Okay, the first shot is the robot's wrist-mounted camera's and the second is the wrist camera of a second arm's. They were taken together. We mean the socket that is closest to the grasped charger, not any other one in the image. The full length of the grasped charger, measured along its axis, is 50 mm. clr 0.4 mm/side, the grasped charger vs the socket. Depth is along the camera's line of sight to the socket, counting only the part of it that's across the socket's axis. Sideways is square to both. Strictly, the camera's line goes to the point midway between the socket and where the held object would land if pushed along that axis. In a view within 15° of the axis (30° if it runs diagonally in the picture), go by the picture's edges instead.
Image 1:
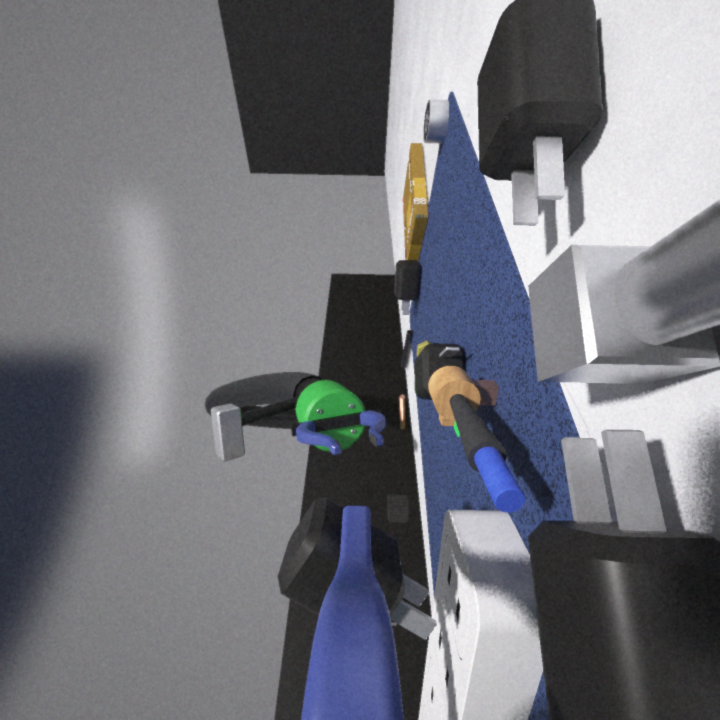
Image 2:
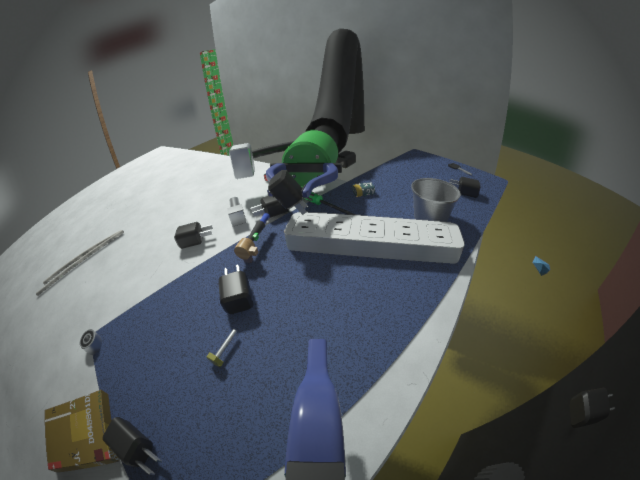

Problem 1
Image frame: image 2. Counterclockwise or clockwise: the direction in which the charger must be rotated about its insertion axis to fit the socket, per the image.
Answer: clockwise

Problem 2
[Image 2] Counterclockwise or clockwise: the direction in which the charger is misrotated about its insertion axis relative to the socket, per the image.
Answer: counterclockwise

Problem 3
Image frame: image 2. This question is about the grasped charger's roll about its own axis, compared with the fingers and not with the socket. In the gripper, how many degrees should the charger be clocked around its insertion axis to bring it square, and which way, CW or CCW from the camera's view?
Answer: 15.7° CW

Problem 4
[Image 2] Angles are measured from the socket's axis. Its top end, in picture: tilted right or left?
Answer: left

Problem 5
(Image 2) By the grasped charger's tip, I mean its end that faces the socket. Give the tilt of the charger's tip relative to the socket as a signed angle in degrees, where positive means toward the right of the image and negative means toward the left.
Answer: +31.6°

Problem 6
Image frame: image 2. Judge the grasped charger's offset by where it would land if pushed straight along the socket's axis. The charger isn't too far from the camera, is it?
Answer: Yes, it is.
